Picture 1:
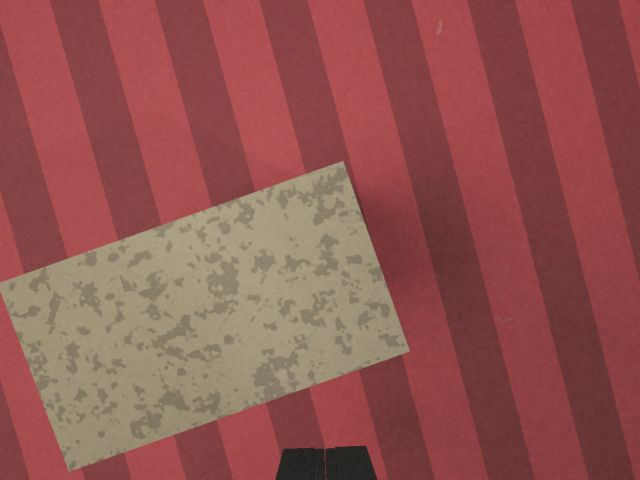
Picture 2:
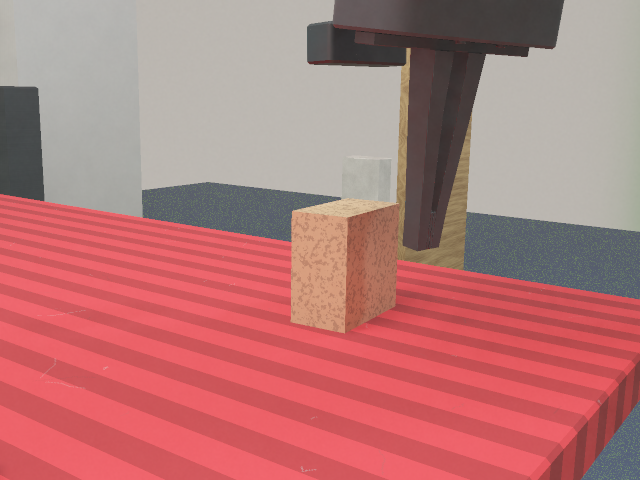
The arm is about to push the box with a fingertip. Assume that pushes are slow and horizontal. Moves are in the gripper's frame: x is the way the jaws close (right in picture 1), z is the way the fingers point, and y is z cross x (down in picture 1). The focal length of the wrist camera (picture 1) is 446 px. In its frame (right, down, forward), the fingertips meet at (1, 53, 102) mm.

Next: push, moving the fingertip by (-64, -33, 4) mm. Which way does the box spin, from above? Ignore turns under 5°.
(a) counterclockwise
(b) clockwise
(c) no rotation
b

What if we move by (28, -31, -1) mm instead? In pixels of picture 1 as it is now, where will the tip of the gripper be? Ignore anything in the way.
(451, 337)

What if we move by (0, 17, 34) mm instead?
(324, 445)

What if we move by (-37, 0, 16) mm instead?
(181, 435)

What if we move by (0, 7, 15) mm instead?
(325, 458)

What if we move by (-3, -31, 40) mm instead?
(309, 291)
